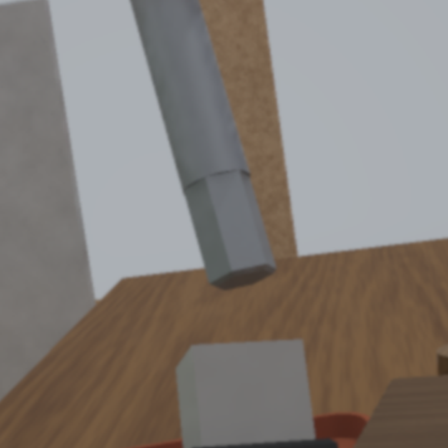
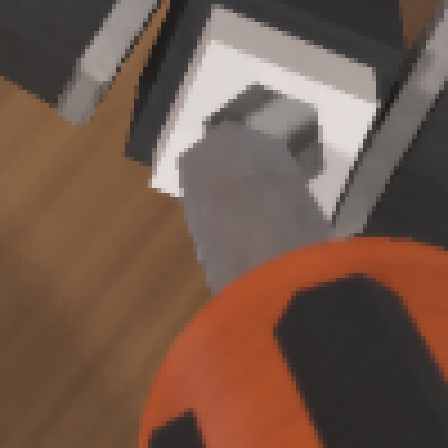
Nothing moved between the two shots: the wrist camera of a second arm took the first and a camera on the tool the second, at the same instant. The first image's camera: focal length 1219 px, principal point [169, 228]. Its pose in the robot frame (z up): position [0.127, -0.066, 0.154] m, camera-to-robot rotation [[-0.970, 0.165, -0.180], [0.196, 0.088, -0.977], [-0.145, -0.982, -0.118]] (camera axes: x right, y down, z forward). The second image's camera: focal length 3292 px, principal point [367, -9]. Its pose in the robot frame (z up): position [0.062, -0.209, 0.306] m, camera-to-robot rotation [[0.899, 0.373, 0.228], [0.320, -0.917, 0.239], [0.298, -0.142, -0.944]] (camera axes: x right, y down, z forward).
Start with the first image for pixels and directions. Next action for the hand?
Swing the grasped part's tail end 9 deg to the right and 3 deg further from the camera, pivoting on its tip. Shift the grasped part 1.4 mm to the left and 0.8 mm nearer to the camera. Then push it straight in.
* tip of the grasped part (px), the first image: [244, 280]
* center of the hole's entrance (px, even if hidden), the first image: [237, 354]
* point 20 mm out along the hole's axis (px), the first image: [215, 155]
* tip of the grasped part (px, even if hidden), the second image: [233, 175]
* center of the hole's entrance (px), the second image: [263, 146]
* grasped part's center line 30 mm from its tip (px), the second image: [325, 378]
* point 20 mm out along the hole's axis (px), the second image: [260, 245]
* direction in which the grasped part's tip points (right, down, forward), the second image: [-0.18, -0.25, 0.95]
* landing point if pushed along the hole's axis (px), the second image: [235, 142]
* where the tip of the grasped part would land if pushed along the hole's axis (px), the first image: [252, 354]
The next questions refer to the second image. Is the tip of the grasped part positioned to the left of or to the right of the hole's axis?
left
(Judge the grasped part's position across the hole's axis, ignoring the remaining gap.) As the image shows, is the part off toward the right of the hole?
No
